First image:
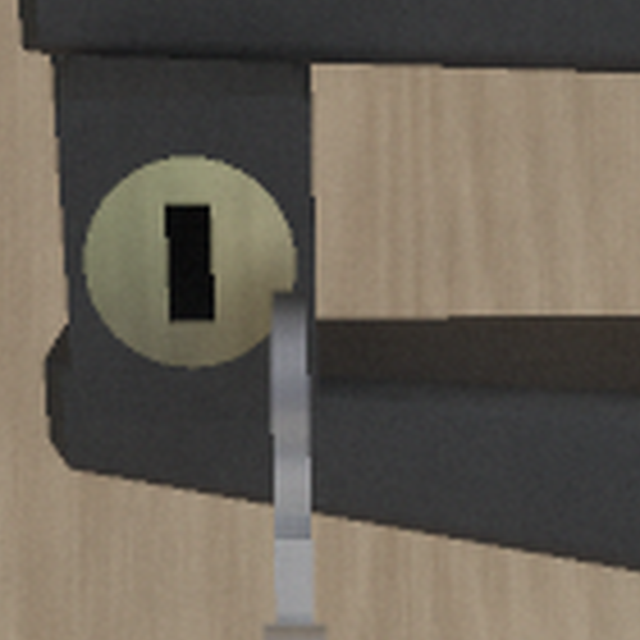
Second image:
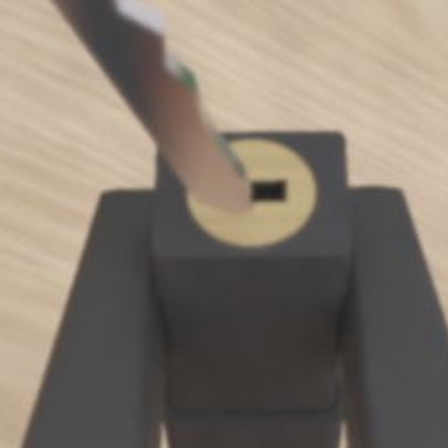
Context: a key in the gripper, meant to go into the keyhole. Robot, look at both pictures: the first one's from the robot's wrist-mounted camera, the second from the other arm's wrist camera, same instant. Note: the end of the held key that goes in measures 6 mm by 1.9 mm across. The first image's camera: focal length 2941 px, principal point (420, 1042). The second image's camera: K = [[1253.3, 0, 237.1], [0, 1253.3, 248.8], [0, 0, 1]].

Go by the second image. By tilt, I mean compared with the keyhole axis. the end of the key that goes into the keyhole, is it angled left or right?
right

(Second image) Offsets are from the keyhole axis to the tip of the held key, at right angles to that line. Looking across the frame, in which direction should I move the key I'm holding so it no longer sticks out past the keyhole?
To the right.

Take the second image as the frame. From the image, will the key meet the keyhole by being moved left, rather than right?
No

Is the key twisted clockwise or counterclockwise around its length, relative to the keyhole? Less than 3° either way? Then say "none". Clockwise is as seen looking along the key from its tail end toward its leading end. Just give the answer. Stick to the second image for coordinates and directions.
none

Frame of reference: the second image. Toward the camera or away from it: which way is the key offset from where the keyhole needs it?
Toward

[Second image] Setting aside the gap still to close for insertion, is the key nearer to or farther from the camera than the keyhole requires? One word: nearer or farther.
nearer

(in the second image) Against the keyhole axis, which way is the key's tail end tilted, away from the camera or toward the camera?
Away

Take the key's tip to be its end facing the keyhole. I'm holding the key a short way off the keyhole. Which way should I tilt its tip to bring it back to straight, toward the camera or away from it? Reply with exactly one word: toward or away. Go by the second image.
away
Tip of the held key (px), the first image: (288, 303)
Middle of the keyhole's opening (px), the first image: (190, 263)
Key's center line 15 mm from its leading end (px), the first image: (291, 479)
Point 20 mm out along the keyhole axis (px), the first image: (194, 368)
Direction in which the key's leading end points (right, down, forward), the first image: [-0.04, -0.77, 0.63]
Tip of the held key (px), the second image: (242, 205)
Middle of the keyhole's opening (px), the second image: (251, 191)
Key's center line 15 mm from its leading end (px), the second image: (173, 102)
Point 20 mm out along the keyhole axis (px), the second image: (250, 52)
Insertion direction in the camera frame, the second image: [0.01, 0.52, 0.85]
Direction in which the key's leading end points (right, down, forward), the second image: [0.37, 0.51, 0.77]
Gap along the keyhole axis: 6 mm
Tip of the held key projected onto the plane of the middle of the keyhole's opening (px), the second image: (243, 240)
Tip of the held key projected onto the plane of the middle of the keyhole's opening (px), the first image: (284, 275)

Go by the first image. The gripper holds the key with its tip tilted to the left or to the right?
The tip is tilted to the right.

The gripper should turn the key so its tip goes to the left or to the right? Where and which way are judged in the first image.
So the tip goes to the left.

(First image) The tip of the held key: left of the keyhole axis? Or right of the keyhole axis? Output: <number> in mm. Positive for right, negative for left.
5

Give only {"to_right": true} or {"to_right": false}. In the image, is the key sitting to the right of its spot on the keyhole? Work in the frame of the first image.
{"to_right": true}
